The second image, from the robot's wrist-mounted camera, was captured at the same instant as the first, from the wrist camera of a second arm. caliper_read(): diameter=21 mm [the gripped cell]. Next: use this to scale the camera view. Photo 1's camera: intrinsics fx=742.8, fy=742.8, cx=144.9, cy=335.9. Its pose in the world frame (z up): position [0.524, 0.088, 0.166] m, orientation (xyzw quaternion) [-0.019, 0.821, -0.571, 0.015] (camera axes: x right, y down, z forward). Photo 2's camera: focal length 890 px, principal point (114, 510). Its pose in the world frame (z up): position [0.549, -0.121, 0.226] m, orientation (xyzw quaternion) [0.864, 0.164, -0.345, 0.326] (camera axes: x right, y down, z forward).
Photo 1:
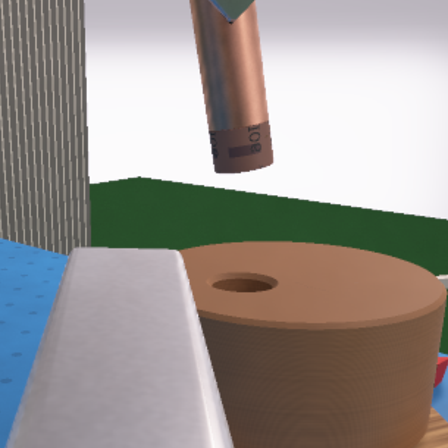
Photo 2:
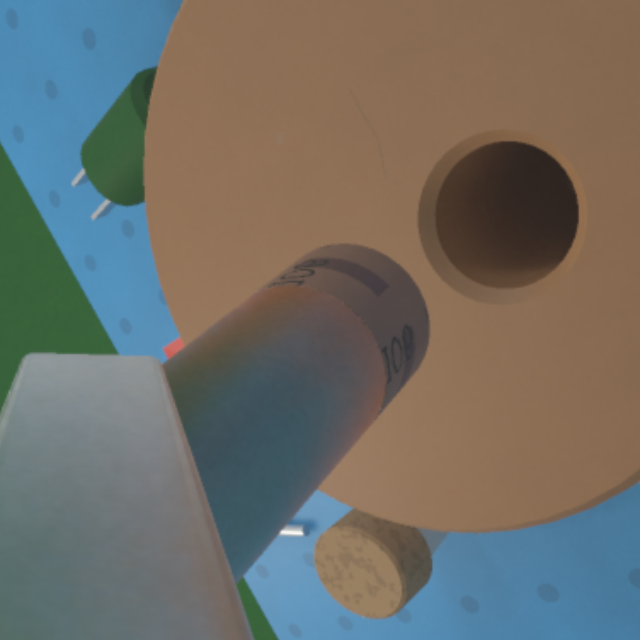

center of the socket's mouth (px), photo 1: (242, 281)
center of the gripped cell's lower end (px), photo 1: (244, 167)
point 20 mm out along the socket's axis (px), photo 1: (244, 228)
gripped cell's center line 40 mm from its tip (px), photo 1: (228, 47)
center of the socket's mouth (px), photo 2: (497, 221)
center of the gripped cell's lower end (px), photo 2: (349, 323)
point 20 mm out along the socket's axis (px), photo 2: (430, 260)
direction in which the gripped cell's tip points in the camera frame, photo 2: [0.57, -0.52, 0.64]
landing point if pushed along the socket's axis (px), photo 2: (498, 233)
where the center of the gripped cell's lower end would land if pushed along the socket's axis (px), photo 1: (239, 280)
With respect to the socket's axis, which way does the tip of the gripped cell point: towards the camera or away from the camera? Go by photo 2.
away
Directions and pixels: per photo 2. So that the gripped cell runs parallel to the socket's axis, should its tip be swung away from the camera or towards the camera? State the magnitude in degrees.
towards, 8 degrees
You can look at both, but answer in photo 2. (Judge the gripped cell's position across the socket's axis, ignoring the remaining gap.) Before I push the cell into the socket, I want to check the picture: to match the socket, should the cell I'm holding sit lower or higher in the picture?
higher
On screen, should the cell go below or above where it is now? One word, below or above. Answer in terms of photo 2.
above
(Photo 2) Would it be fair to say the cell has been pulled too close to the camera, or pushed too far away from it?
pushed
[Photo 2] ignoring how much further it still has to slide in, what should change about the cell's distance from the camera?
make it closer
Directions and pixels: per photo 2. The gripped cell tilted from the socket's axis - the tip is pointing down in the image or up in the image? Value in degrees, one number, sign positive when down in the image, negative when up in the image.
-7
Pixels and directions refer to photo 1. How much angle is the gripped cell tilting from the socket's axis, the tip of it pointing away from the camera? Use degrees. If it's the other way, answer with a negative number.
2
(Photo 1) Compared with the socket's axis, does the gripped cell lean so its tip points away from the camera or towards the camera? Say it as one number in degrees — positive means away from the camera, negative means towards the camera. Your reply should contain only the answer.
2
